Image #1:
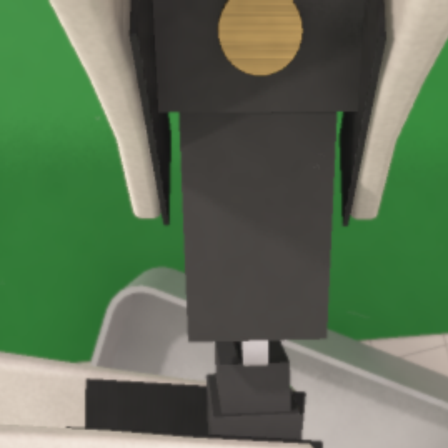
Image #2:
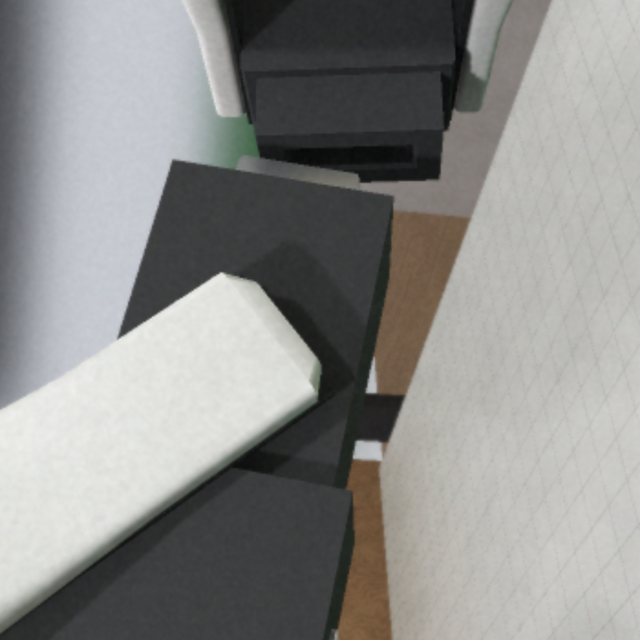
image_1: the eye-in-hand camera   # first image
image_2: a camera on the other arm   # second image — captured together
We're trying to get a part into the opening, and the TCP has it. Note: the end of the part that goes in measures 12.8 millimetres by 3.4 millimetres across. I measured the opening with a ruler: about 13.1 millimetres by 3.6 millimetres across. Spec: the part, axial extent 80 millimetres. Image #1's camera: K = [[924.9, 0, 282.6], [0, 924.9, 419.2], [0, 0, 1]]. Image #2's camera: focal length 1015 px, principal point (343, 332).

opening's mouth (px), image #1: (249, 346)
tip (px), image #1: (252, 345)
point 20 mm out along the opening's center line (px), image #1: (246, 207)
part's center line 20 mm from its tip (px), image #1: (252, 208)
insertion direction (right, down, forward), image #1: [0.01, 0.94, 0.33]
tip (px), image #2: (301, 172)
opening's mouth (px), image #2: (350, 158)
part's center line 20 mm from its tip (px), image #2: (257, 345)
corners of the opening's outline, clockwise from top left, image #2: (287, 151), (413, 147), (412, 166), (290, 170)
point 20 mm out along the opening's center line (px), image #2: (354, 332)
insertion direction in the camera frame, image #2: [-0.01, -0.92, 0.39]
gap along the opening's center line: 1.4 mm
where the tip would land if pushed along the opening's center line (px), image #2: (301, 160)
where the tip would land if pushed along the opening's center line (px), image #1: (253, 355)

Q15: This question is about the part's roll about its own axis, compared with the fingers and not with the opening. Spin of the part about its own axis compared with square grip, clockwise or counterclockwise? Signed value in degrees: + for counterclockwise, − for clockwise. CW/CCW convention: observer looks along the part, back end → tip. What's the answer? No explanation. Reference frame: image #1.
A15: 3.1

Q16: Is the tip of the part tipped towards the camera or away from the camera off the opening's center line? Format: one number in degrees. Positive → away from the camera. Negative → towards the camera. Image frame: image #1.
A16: 12.1

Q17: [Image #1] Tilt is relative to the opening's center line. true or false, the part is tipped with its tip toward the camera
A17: false

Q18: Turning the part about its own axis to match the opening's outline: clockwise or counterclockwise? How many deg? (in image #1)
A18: 1.5° counterclockwise

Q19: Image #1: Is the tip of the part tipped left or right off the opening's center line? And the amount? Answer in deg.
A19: 1.0° left

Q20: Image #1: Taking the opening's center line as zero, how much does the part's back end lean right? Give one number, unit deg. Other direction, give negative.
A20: 1.0

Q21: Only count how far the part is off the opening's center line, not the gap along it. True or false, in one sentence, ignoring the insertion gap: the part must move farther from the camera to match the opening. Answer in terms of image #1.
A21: True, it must move farther from the camera.

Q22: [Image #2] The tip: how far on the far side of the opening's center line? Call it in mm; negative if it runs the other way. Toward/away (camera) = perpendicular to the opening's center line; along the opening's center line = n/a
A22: 0.4
